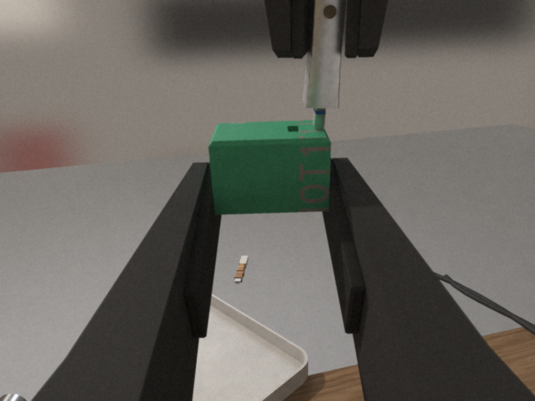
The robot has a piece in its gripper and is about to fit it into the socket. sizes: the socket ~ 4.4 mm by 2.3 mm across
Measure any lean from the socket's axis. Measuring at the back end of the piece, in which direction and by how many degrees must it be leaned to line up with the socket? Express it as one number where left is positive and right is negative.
+3°

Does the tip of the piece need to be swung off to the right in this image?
Yes.

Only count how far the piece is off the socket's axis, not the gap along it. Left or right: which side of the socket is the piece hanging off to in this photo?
right

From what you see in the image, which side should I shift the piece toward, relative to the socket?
The left
